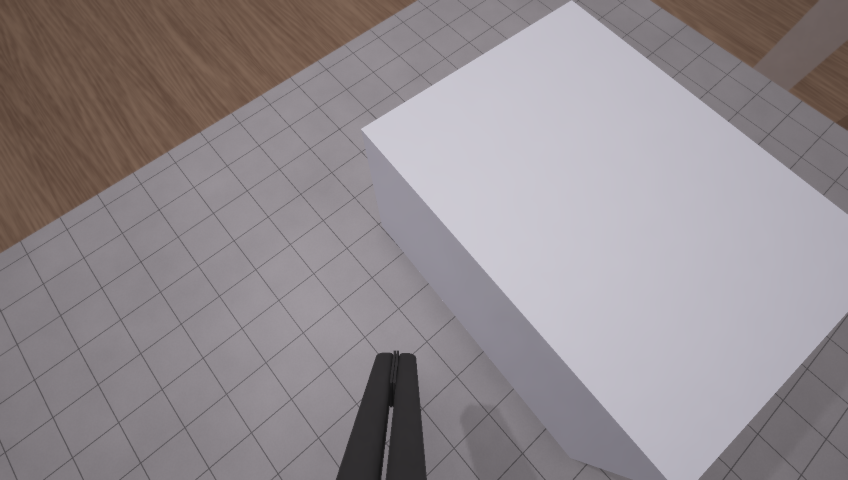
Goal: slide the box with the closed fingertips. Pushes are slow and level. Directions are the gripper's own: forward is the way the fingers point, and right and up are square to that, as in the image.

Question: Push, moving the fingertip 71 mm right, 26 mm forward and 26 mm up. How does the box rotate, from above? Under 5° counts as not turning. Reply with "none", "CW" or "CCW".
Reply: CCW

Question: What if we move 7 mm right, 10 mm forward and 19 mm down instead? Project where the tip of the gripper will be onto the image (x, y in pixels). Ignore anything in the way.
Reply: (415, 382)

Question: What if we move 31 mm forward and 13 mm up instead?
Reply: (401, 291)
